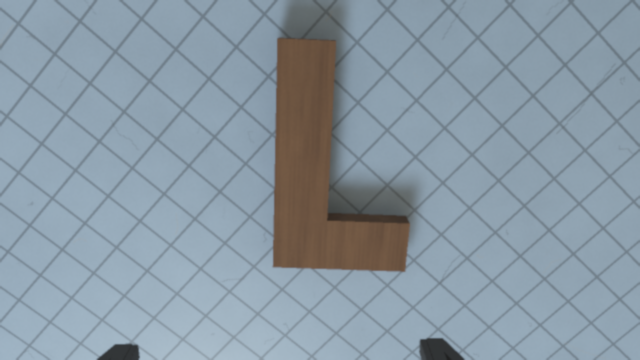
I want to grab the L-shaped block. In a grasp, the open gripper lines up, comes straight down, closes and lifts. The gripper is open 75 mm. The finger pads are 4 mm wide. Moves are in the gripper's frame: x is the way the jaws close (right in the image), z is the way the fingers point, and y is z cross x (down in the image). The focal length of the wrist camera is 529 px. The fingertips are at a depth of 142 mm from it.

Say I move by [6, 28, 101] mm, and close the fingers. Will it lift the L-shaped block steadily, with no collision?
No.
